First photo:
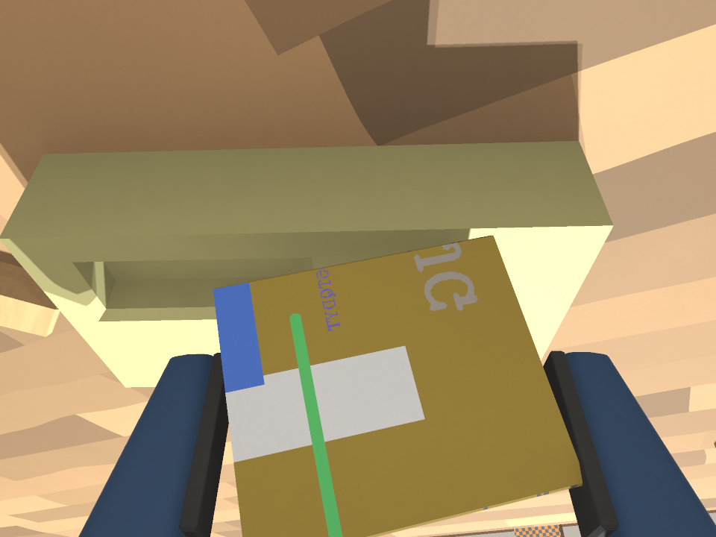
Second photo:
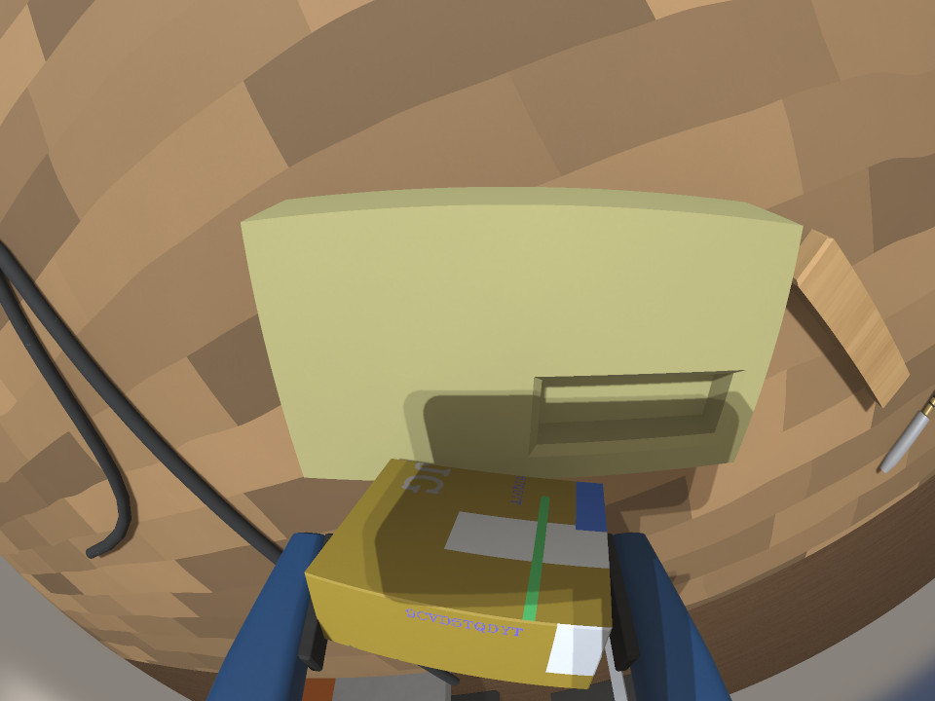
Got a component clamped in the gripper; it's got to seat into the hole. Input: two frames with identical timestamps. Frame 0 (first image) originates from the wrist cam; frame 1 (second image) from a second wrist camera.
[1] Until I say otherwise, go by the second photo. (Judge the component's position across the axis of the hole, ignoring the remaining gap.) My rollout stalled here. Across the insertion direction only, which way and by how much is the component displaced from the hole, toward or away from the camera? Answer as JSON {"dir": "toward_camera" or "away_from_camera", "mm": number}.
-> {"dir": "away_from_camera", "mm": 5.2}
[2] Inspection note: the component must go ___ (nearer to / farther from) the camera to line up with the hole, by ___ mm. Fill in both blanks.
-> Nearer to, 5.2 mm
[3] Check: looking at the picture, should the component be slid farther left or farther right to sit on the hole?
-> Farther right
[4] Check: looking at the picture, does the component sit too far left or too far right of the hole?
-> Too far left
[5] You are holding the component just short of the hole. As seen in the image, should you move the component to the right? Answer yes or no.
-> Yes
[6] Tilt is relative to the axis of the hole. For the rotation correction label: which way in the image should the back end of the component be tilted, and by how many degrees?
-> Right, 7.6°
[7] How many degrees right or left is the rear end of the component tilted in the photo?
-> 7.6° left.
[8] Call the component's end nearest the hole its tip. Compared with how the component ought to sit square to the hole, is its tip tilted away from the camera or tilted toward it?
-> Away from the camera
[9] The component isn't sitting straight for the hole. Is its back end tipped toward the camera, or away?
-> Toward
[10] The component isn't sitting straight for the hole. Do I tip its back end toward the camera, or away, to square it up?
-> Away
